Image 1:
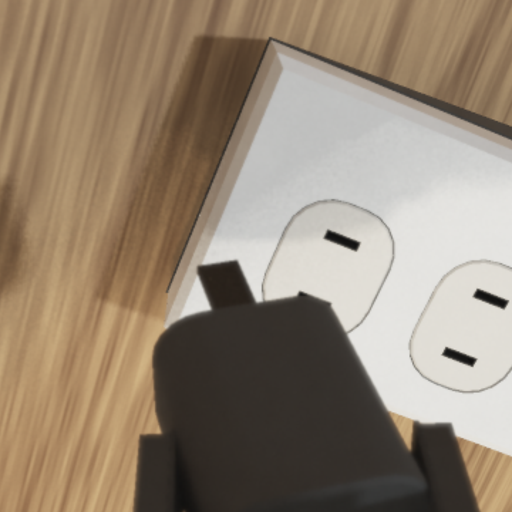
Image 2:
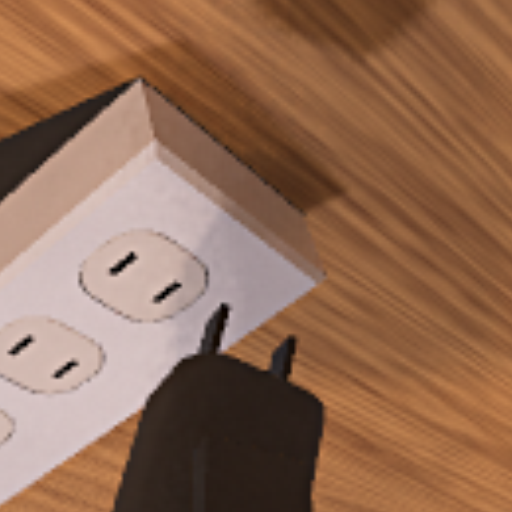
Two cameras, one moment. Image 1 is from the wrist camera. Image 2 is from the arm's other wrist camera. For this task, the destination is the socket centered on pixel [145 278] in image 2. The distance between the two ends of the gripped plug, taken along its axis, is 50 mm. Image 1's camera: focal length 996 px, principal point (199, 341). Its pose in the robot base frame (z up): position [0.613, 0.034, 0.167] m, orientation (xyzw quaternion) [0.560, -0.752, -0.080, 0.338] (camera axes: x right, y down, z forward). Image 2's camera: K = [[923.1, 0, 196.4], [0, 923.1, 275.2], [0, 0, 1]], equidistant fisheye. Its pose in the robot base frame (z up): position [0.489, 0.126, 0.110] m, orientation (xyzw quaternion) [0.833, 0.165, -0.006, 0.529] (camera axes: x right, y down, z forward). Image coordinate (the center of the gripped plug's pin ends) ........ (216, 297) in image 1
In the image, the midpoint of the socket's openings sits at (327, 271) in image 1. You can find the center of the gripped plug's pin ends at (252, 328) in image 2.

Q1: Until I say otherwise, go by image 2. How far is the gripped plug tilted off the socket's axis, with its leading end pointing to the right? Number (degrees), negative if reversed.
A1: 24
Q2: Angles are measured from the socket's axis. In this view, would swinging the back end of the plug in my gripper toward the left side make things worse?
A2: Yes
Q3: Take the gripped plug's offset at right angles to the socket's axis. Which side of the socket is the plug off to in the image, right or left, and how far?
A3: Right, 16.8 mm
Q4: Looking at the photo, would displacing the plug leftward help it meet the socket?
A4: Yes
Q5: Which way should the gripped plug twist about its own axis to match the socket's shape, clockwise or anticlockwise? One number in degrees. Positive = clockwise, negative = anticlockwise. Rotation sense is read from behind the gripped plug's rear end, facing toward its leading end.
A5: 25
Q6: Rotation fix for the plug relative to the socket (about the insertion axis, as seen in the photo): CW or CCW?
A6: CW
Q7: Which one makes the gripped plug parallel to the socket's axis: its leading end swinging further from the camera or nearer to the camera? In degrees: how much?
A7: 1° further
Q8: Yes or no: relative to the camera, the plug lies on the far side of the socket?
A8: No
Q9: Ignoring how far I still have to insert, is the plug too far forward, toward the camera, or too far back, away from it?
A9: It's too far forward.
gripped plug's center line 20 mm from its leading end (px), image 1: (251, 384)
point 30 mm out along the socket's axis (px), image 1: (347, 332)
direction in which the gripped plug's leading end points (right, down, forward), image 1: [-0.23, -0.64, 0.73]
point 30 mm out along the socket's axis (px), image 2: (169, 396)
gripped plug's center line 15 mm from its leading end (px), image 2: (234, 402)
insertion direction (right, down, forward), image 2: [-0.18, -0.70, 0.69]
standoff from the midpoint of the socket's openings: 30.1 mm
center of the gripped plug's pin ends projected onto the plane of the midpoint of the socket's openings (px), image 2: (217, 211)
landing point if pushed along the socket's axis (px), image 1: (216, 241)
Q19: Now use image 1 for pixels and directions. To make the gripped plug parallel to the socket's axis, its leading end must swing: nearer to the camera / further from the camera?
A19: further
